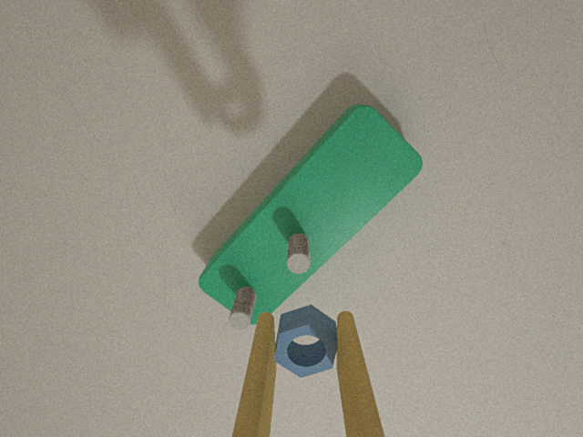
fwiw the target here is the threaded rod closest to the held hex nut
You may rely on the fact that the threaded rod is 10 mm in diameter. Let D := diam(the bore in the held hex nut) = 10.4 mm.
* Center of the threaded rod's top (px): [298, 263]
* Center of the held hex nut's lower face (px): [305, 330]
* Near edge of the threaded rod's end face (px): [298, 253]
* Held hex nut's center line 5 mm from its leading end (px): [306, 342]
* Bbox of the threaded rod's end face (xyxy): [286, 253, 309, 273]
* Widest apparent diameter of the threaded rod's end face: 23 px
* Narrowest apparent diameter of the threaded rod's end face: 20 px
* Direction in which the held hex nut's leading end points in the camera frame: [-0.01, -0.33, 0.94]
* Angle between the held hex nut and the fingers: 4°
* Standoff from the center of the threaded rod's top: 43 mm
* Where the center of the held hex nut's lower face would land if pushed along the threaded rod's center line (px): [304, 261]
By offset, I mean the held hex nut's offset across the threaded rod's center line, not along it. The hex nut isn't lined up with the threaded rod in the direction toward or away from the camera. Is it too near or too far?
Too near
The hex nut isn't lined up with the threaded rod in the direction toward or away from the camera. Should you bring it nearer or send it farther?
Farther
